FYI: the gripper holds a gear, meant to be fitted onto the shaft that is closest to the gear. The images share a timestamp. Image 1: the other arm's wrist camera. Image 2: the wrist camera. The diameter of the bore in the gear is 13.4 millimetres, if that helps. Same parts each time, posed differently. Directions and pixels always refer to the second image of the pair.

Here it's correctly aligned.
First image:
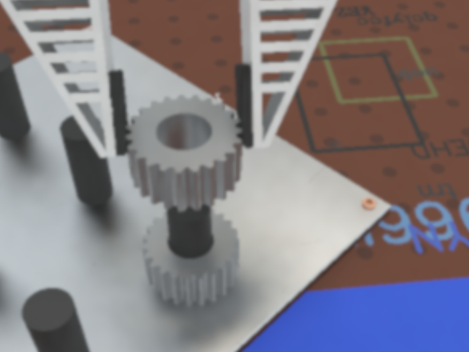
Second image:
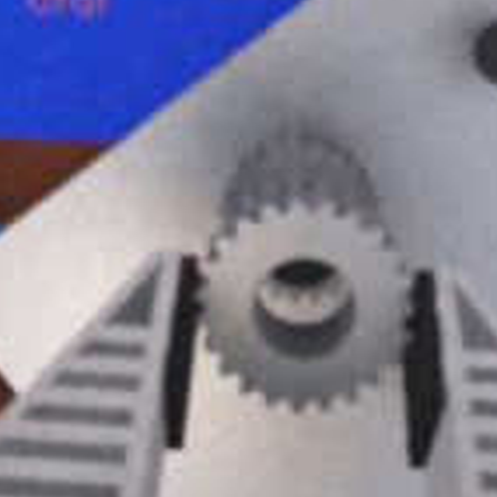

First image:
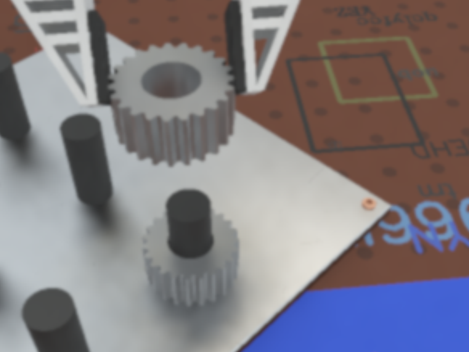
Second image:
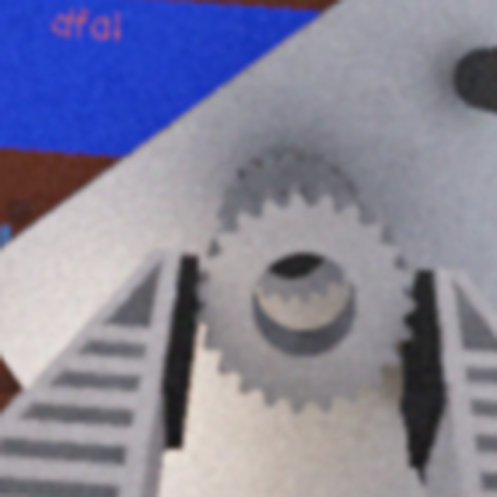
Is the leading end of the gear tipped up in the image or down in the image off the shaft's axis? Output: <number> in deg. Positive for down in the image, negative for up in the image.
0
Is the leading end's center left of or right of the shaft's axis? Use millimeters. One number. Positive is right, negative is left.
1.9

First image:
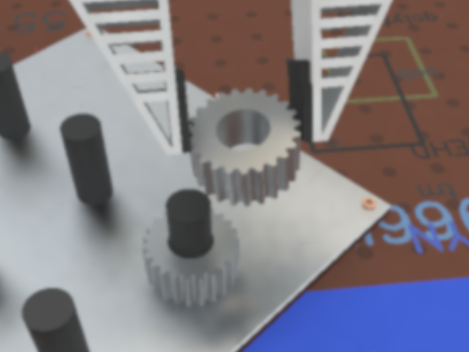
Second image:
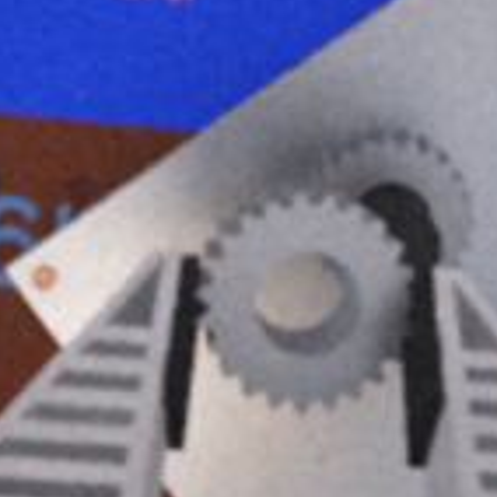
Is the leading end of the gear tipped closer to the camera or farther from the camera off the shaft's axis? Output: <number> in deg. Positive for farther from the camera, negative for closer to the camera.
4
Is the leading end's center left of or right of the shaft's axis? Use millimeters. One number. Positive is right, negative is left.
-16.0

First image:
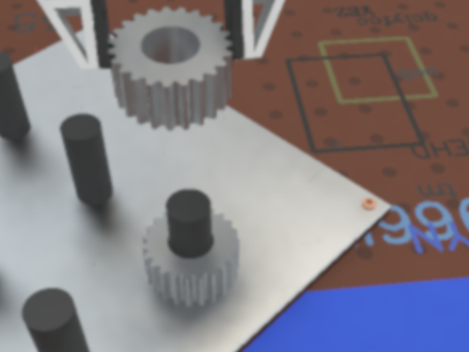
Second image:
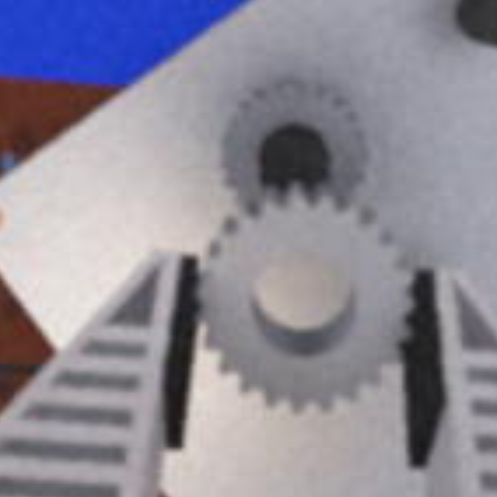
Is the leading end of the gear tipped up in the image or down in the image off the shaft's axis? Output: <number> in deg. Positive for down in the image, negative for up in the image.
4
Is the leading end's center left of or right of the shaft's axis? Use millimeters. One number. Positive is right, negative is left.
0.8
